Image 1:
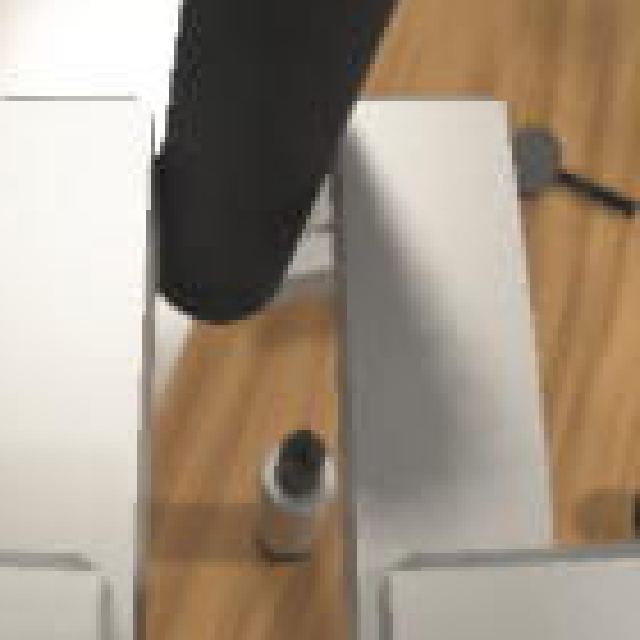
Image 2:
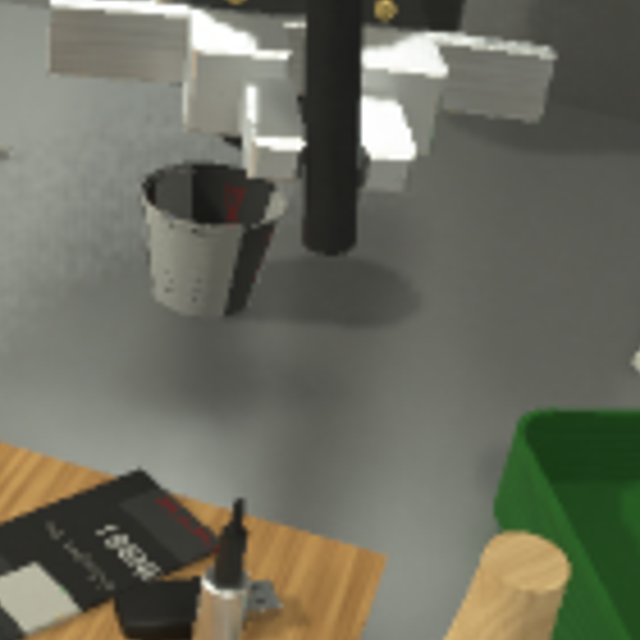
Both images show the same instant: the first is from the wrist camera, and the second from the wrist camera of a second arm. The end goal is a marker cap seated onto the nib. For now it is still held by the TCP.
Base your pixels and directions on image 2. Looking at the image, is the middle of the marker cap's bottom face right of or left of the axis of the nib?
Right
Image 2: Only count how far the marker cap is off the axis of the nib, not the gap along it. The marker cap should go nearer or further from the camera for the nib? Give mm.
Nearer, 3.8 mm.
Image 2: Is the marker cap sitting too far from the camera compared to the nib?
Yes
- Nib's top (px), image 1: (305, 436)
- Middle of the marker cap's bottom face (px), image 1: (216, 259)
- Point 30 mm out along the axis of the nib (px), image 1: (319, 367)
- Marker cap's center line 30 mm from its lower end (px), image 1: (272, 47)
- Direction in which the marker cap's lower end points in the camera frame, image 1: [-0.12, 0.50, 0.86]
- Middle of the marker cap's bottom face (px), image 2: (329, 243)
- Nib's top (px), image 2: (240, 500)
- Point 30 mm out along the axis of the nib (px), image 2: (258, 389)
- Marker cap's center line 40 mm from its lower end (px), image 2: (333, 53)
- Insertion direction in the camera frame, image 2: [-0.06, 0.81, 0.58]
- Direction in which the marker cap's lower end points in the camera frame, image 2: [0.06, 0.82, 0.58]
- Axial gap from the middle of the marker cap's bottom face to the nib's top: 64.8 mm
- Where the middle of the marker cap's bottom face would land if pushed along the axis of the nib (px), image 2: (282, 497)
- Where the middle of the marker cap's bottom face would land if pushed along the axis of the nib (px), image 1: (227, 452)
